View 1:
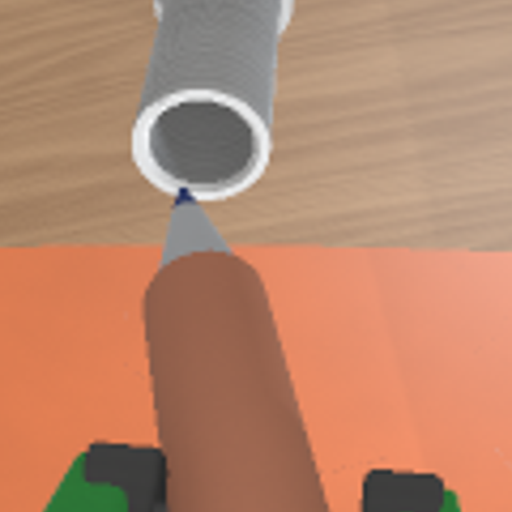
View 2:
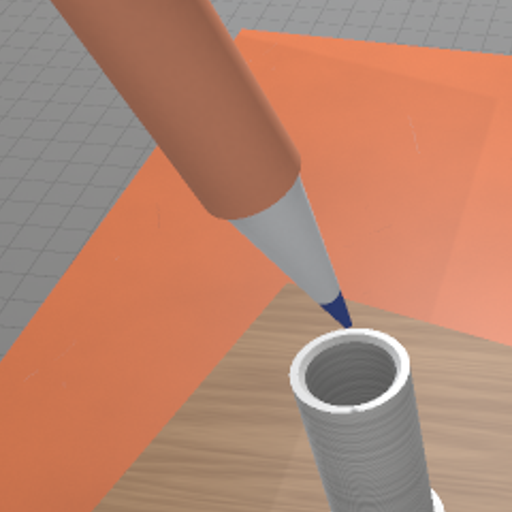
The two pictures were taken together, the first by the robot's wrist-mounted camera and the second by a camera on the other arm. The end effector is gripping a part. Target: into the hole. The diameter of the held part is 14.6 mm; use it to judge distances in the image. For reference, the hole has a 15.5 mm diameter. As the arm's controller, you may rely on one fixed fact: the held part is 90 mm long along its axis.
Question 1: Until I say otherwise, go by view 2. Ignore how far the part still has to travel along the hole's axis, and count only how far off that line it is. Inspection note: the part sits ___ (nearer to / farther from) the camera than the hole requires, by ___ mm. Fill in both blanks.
Nearer to, 0.8 mm

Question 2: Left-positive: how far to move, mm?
1.4 mm

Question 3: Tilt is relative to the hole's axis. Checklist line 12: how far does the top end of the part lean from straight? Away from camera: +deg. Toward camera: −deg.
-2.9°

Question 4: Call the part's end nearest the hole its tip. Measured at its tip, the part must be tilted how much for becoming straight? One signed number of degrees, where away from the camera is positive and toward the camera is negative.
-2.9°

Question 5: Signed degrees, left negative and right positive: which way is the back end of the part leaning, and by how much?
-15.9°
